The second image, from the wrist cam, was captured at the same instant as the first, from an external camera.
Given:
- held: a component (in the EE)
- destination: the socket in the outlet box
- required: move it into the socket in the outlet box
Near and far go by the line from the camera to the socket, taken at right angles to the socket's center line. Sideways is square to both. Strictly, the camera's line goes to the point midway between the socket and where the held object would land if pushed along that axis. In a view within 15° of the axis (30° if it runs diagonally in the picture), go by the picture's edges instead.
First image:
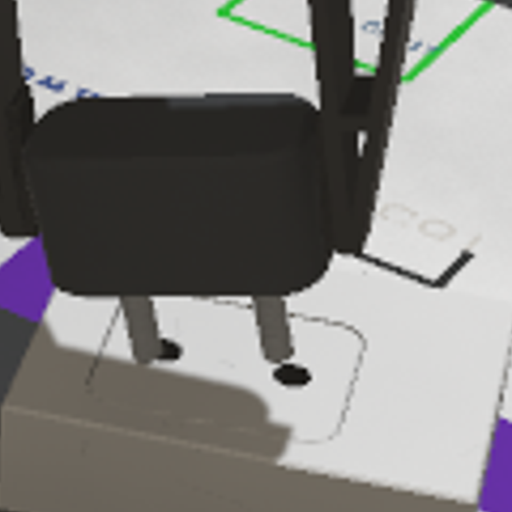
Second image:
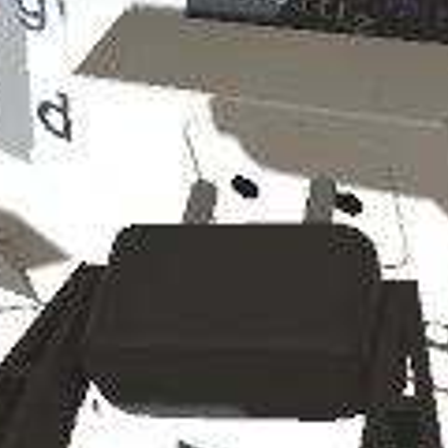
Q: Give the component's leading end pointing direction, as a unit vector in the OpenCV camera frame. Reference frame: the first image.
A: [0.18, 0.80, 0.57]
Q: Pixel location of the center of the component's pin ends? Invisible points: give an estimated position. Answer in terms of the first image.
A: (213, 356)
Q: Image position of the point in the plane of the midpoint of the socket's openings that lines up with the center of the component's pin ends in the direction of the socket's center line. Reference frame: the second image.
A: (285, 148)
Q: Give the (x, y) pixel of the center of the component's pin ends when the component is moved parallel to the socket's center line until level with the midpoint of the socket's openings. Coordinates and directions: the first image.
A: (208, 406)
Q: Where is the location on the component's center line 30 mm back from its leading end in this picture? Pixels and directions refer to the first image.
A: (176, 176)
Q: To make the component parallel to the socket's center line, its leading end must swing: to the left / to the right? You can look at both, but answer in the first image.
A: Left
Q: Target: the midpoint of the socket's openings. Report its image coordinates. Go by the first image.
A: (227, 362)
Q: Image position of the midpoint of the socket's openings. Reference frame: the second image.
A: (295, 195)
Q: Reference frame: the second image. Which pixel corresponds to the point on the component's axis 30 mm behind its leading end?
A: (232, 338)
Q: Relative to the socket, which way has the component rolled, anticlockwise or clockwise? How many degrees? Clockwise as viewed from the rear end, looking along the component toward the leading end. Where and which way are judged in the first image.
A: Clockwise, 1°
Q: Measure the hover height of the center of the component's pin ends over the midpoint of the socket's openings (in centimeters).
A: 0.9 cm
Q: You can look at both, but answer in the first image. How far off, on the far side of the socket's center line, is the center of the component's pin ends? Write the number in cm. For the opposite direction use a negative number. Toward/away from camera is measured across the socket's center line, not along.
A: -1.1
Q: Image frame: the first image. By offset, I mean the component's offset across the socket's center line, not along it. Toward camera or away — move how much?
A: 11 mm away from the camera.
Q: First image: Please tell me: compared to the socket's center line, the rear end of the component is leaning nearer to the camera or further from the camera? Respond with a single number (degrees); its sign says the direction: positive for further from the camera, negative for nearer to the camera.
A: 2
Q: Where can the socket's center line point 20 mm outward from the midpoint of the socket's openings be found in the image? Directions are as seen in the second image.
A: (249, 284)
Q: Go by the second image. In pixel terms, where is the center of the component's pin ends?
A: (263, 186)
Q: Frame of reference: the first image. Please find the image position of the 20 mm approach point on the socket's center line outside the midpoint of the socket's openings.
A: (239, 251)
